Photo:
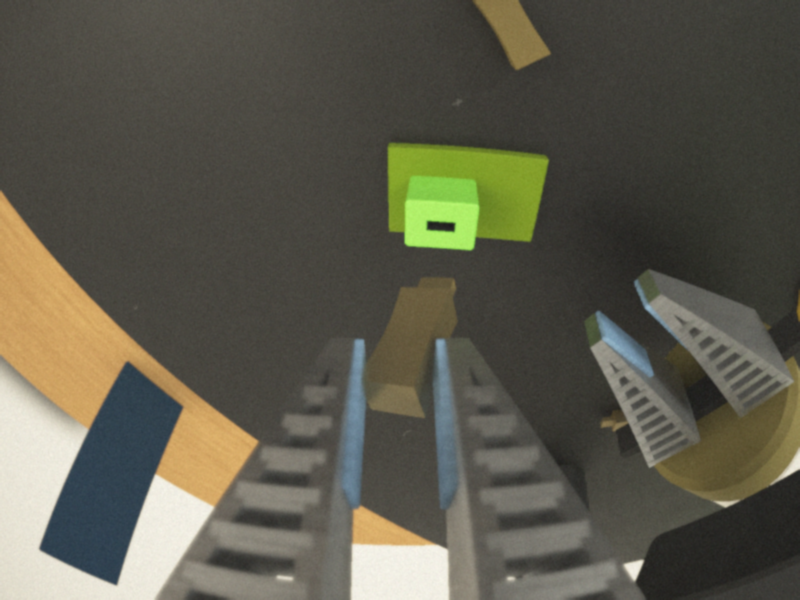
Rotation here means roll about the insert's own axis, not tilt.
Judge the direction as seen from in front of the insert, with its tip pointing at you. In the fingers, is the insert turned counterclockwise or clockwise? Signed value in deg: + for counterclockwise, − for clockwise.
-15

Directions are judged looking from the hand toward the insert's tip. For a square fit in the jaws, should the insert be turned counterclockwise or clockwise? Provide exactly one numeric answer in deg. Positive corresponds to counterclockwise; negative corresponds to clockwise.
-15

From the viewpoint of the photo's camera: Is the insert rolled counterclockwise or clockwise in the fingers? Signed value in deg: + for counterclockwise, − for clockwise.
15

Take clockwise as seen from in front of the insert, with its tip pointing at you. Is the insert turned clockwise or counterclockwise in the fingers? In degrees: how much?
15° clockwise
